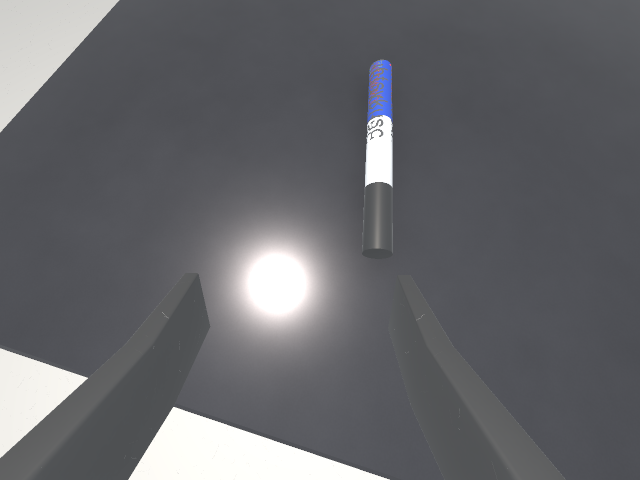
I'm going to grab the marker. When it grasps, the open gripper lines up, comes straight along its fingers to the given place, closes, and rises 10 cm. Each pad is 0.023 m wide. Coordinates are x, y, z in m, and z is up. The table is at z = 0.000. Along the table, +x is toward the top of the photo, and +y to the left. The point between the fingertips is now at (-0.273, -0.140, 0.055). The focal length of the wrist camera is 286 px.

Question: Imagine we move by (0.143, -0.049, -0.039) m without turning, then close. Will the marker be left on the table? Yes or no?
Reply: No
